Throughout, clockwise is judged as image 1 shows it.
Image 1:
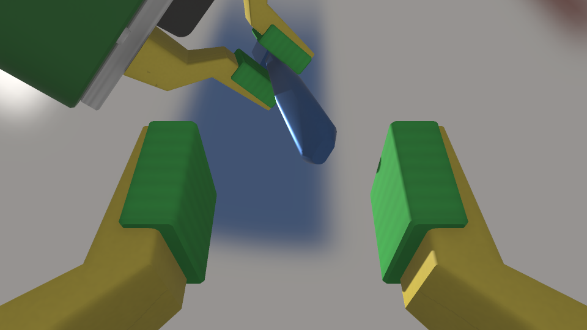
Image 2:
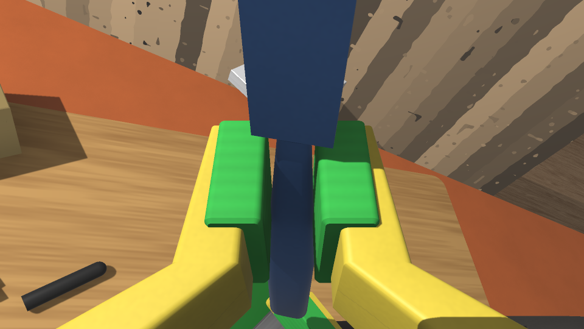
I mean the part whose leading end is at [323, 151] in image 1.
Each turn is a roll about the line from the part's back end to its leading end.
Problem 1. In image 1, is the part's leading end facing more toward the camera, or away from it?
toward

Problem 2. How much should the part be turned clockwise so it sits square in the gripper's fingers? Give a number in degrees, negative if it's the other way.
11
